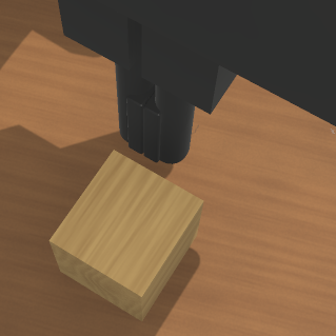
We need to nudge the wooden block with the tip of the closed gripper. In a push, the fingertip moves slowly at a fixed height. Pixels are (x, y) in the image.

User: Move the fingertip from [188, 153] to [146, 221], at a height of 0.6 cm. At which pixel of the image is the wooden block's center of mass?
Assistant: [128, 238]

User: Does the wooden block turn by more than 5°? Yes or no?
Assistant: No
